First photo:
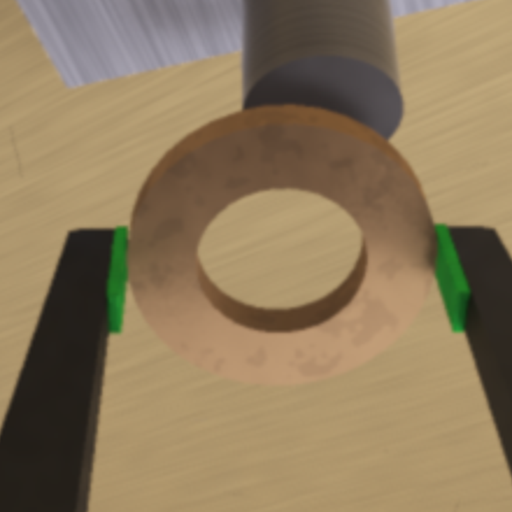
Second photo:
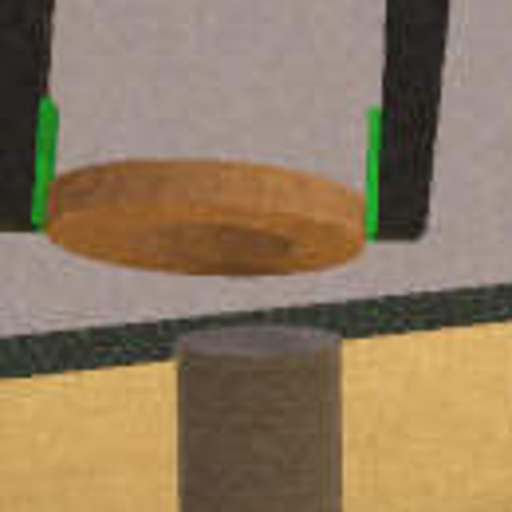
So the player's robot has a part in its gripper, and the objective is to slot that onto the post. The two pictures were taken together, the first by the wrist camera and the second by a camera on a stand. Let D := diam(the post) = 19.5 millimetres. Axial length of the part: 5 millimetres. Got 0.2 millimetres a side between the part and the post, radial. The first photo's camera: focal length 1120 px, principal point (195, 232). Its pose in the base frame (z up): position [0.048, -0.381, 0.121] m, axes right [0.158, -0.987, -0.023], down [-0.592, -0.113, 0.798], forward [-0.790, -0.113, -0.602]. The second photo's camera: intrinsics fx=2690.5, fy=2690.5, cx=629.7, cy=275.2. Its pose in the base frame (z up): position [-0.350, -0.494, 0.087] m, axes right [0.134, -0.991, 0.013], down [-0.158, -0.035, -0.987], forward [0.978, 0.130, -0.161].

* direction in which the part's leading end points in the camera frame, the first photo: [0.01, -0.52, 0.85]

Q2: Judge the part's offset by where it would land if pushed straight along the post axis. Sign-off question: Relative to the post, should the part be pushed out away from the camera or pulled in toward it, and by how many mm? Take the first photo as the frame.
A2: In toward the camera, 8.1 mm

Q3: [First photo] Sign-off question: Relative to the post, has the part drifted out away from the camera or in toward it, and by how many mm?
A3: Out away from the camera, 8.1 mm
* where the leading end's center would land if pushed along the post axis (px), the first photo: (276, 160)
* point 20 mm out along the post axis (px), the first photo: (330, 247)
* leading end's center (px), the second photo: (205, 243)
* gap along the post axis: 12.8 mm
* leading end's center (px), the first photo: (279, 240)
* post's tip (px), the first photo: (322, 114)
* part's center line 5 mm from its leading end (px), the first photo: (281, 263)
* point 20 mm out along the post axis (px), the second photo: (257, 170)

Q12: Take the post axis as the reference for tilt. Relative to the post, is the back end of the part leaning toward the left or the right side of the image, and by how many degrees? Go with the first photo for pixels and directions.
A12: Toward the right side, 3 degrees

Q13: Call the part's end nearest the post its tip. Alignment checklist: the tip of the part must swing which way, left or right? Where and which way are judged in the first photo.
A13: right
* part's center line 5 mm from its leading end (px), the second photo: (208, 200)
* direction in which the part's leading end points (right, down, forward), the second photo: [-0.02, 0.98, -0.22]

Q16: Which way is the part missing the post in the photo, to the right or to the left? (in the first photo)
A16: It's missing it to the left.

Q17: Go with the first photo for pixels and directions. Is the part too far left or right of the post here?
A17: left
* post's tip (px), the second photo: (259, 340)
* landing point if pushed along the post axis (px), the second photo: (207, 353)

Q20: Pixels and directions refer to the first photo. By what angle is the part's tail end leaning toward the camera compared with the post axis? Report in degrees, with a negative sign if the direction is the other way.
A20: 22

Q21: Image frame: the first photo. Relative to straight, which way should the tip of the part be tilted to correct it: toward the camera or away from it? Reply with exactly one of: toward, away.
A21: toward

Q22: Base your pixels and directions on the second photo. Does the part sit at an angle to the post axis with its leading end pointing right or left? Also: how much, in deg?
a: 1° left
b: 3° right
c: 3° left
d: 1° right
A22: c

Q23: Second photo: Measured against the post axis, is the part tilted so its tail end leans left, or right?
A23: right
